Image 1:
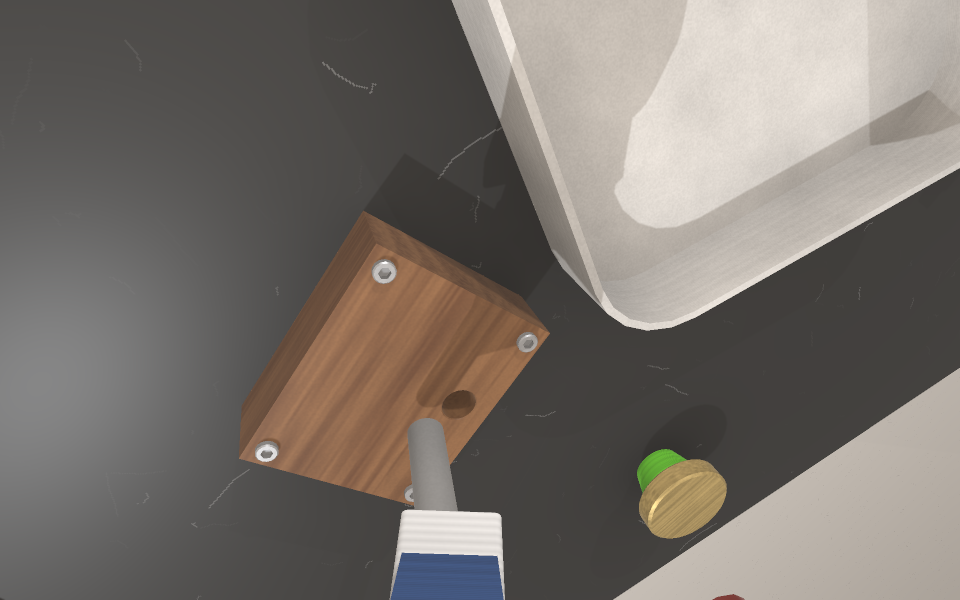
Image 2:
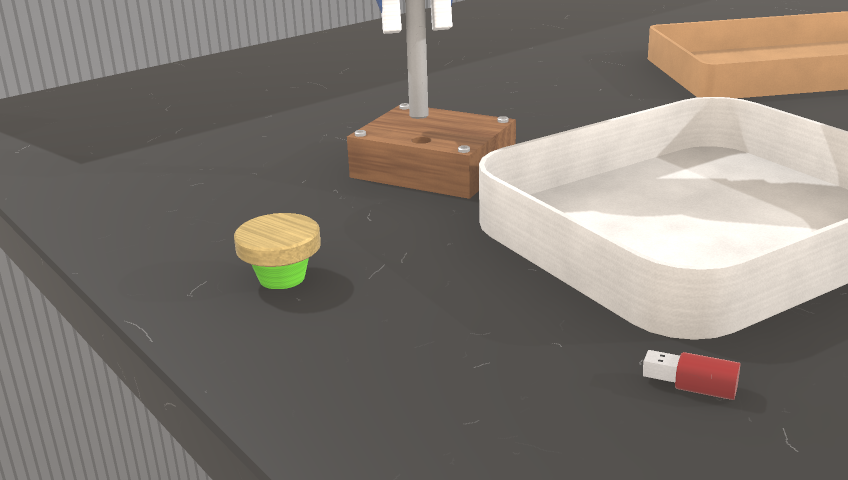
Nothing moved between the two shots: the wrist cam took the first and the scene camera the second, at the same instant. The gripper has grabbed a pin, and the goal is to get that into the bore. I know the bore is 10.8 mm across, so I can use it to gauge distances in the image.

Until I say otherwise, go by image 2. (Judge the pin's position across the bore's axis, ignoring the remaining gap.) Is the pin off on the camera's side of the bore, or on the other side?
the other side

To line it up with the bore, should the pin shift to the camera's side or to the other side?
the camera's side

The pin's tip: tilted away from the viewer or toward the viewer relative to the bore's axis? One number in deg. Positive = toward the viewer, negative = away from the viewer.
+8

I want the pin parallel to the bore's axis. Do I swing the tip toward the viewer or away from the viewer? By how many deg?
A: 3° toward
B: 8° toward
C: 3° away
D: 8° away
D

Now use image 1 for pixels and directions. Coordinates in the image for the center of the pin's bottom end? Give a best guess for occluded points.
(425, 429)

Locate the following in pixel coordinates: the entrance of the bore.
(459, 405)

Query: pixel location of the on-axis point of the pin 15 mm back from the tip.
(430, 466)

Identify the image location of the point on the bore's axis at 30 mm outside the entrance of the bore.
(490, 474)

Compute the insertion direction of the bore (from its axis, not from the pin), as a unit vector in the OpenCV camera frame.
[-0.30, -0.47, 0.83]

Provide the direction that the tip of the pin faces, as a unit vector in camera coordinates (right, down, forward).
[-0.17, -0.46, 0.87]

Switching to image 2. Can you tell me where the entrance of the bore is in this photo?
(421, 139)

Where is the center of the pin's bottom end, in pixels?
(419, 117)

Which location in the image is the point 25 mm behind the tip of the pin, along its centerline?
(417, 71)

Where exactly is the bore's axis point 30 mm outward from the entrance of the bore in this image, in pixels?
(419, 86)

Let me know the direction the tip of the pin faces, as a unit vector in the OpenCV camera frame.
[0.03, 0.95, 0.31]

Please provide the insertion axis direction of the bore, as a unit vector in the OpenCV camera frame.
[0.04, 0.90, 0.44]

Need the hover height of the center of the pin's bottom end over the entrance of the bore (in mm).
8.5 mm

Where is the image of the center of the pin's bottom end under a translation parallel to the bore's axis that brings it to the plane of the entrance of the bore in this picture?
(419, 132)

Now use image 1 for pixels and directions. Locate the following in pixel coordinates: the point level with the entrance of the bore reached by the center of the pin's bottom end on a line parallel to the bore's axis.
(418, 411)

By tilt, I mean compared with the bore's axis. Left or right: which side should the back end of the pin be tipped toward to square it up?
Right

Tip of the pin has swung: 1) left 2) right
2

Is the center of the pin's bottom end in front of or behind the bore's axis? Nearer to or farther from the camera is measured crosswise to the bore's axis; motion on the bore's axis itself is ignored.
In front

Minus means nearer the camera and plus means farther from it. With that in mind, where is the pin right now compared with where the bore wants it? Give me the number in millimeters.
-3.9 mm
